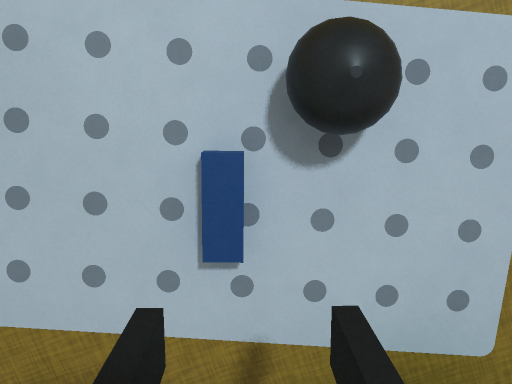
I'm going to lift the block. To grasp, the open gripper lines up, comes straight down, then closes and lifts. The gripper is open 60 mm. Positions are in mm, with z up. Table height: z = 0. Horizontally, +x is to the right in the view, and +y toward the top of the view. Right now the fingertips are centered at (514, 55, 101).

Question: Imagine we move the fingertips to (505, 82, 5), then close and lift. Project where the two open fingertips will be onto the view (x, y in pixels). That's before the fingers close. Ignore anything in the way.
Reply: (180, 208) and (285, 208)

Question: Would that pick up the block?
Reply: Yes

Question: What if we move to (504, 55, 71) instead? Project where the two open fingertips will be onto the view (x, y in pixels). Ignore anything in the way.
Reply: (156, 301) and (295, 300)

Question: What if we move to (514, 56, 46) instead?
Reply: (185, 277) and (309, 276)
